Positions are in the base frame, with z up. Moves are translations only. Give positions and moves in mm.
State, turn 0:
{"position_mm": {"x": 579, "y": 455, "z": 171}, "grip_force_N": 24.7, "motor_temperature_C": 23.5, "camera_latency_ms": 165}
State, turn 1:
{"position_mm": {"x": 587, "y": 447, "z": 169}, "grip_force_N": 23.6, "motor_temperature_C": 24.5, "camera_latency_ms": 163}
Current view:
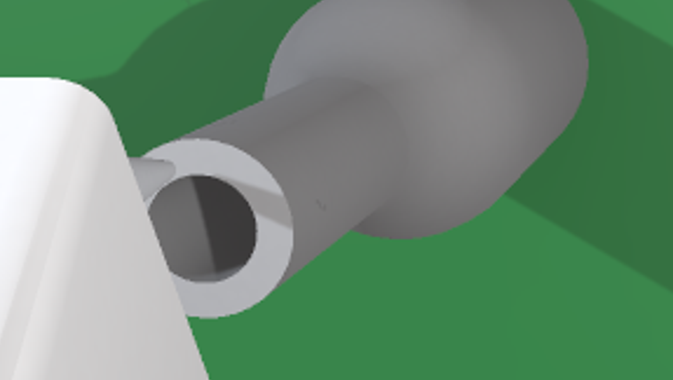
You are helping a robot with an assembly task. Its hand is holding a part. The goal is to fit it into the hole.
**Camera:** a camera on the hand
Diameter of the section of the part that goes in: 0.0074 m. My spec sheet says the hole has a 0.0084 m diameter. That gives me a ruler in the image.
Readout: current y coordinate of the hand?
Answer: 447 mm

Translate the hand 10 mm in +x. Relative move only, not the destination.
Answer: {"x": 10, "y": 0, "z": 0}
